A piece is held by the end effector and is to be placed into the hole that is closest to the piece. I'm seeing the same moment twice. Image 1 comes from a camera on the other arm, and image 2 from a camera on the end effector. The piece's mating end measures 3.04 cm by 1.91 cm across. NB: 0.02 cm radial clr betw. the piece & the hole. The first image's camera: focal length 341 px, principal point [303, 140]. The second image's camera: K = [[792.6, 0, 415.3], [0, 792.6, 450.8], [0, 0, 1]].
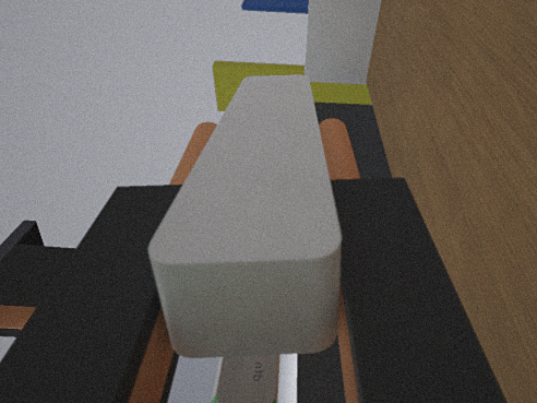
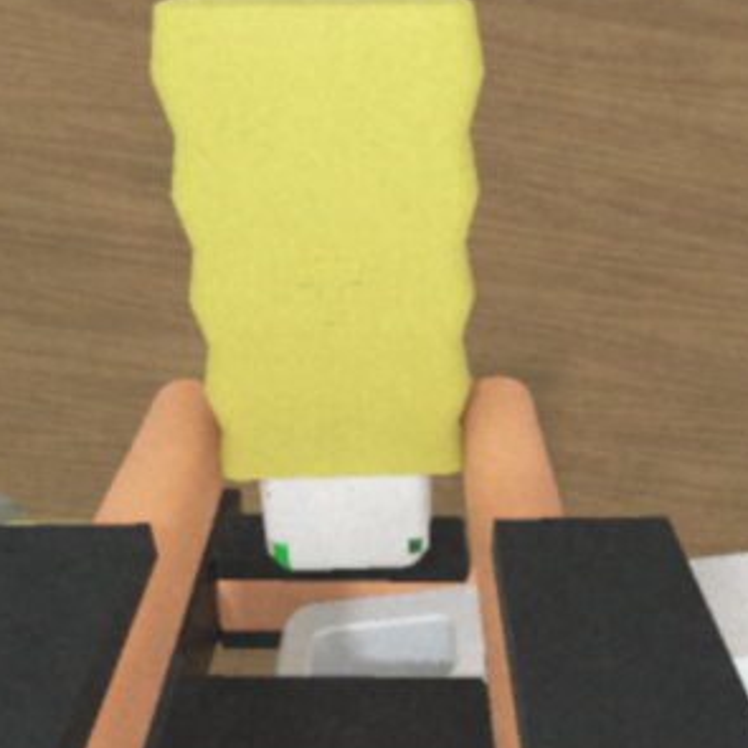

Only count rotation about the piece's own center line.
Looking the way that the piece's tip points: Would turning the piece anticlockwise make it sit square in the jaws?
no

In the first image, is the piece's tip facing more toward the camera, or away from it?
toward
